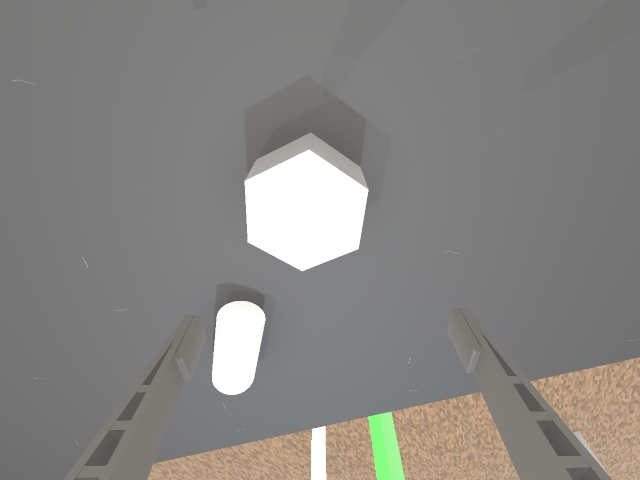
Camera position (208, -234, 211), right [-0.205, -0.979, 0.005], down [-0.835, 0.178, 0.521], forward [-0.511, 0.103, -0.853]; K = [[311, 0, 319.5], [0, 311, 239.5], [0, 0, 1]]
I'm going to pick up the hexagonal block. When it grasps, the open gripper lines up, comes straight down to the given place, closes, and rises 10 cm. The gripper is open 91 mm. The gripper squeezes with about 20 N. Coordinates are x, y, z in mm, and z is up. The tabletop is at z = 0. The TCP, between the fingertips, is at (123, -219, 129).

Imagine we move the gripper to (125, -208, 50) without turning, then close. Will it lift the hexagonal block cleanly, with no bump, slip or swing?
No.
